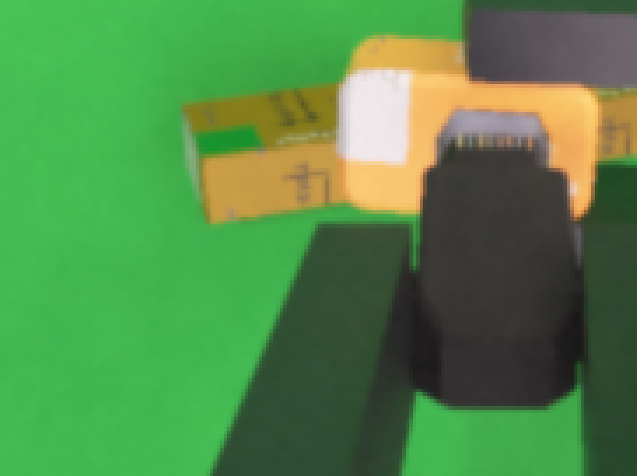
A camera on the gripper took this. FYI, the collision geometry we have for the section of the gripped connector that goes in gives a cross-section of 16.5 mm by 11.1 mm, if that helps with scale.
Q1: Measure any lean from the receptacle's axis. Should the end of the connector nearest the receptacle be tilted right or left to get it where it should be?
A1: right

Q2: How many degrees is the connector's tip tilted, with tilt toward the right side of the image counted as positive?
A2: -3.1°

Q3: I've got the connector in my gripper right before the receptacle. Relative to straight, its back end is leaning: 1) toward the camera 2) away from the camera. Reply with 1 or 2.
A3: 2

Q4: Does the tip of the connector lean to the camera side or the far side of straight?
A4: It leans to the camera side, by 3.8°.

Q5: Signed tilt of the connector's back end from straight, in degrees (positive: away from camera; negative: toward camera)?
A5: +3.8°
